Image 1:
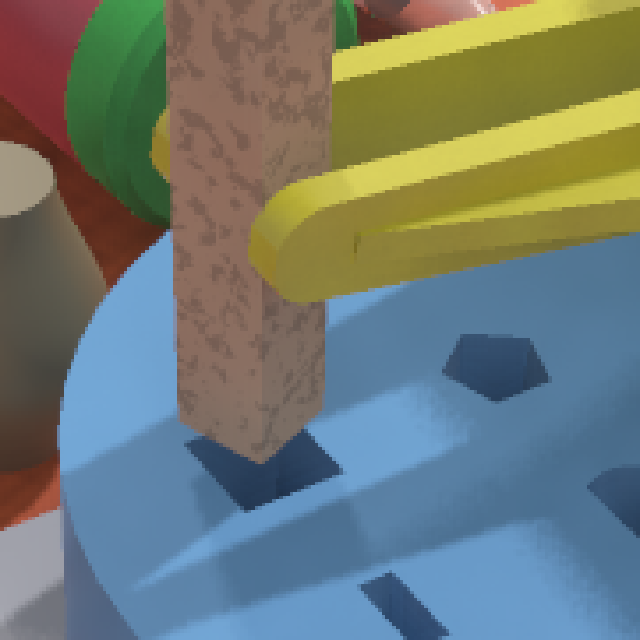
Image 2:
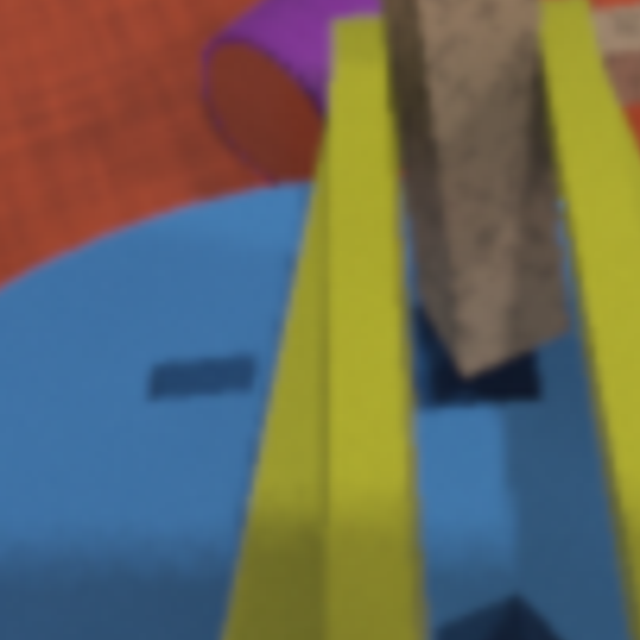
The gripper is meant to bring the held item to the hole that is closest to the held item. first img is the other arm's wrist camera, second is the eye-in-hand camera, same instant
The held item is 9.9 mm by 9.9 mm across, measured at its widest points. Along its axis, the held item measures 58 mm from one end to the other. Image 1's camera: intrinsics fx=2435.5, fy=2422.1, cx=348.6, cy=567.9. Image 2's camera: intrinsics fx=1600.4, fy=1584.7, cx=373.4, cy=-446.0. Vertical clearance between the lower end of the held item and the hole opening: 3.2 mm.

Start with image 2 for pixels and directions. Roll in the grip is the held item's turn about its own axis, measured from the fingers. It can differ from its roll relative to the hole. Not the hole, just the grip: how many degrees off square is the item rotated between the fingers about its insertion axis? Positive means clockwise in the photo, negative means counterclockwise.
-21°

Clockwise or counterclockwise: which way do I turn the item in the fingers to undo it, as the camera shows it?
clockwise

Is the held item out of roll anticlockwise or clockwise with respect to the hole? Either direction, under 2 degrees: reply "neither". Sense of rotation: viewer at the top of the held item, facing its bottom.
Anticlockwise

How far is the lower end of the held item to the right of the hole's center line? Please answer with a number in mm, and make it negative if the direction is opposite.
2.1

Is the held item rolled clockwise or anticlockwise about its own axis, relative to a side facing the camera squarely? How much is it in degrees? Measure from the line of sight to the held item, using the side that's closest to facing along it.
21 degrees anticlockwise
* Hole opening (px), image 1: (263, 457)
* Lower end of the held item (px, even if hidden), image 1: (251, 420)
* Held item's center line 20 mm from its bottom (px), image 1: (250, 256)
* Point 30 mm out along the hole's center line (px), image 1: (274, 204)
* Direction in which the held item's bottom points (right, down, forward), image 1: [-0.03, 0.69, 0.72]
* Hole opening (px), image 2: (471, 350)
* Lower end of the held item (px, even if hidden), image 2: (493, 319)
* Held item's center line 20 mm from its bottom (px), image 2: (472, 132)
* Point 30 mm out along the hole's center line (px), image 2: (439, 75)
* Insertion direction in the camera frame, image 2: [0.11, 0.92, 0.36]
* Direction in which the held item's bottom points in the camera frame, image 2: [0.11, 0.94, 0.33]
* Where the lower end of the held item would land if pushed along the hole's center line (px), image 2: (496, 346)
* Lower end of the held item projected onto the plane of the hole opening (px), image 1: (250, 445)

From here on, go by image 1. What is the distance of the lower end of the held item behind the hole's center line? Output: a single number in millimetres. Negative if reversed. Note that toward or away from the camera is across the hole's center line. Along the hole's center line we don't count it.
1.7

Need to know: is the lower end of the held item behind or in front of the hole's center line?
Behind

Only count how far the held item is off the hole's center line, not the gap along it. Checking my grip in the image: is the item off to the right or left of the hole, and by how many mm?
Left, 1.3 mm
